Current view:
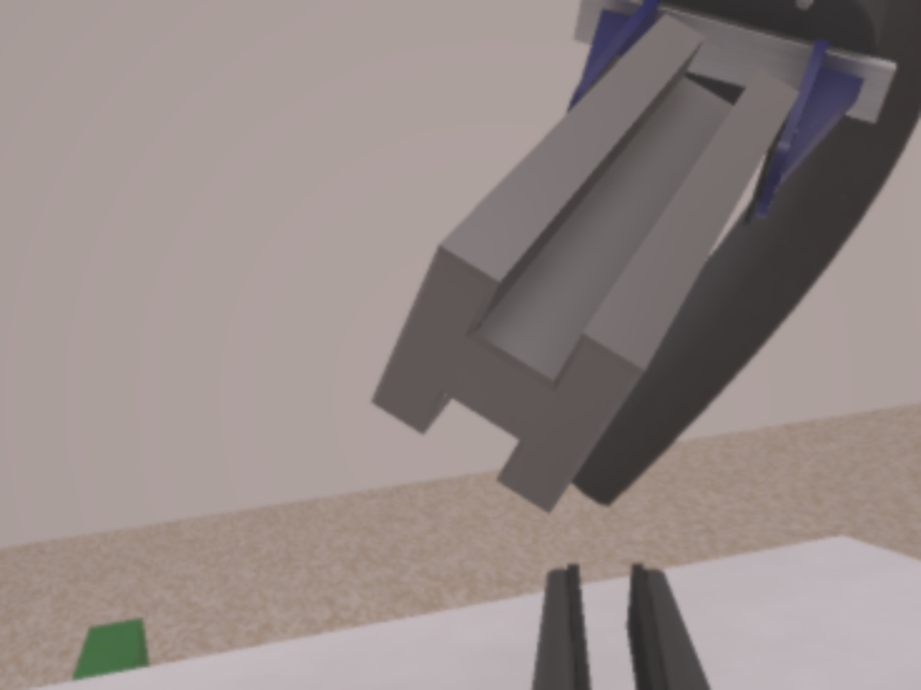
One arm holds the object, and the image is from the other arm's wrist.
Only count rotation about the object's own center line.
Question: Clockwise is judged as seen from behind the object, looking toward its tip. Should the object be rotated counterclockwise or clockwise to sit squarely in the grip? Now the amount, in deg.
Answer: Clockwise, 14°
